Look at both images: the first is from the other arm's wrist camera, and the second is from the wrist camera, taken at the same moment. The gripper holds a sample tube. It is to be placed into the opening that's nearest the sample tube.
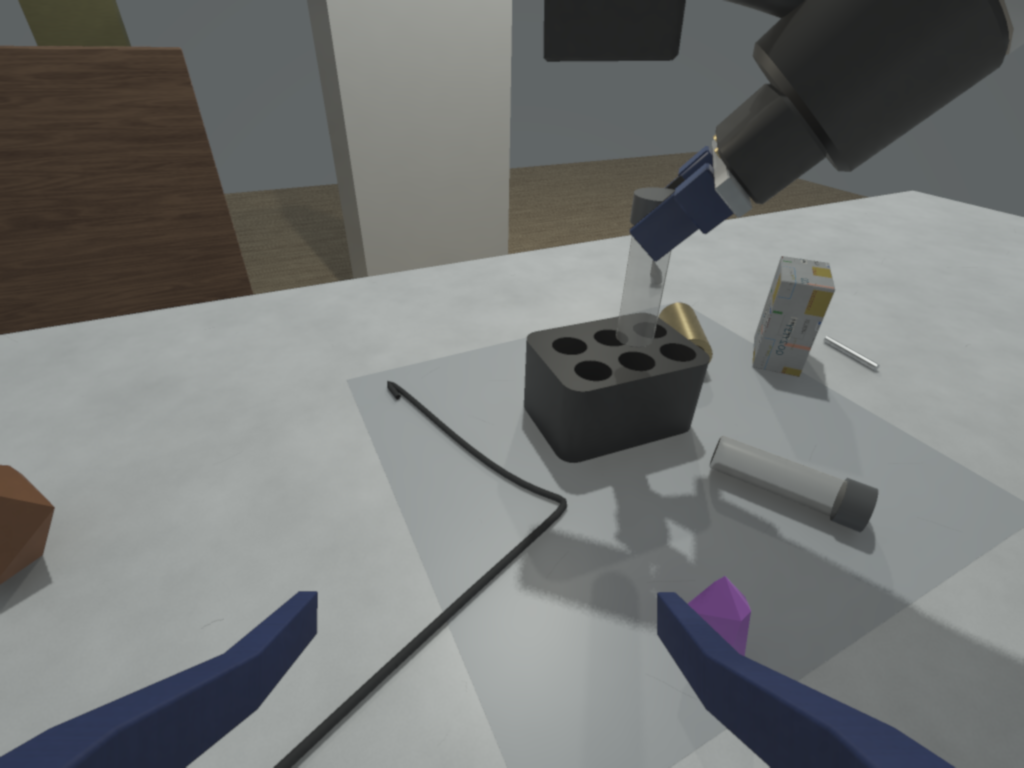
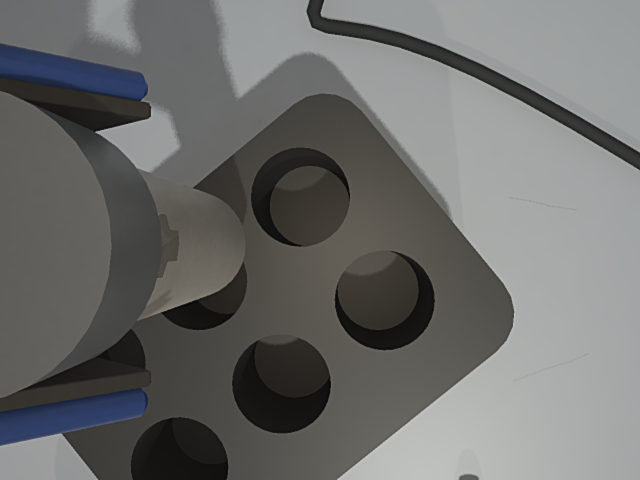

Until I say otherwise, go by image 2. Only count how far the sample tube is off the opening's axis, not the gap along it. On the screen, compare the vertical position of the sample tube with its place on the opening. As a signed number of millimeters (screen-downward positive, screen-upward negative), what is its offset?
-8.2 mm

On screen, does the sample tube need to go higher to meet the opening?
No

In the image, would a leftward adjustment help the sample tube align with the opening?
Yes

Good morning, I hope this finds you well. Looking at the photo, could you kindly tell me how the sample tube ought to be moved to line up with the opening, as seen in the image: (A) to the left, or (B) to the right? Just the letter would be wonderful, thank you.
A
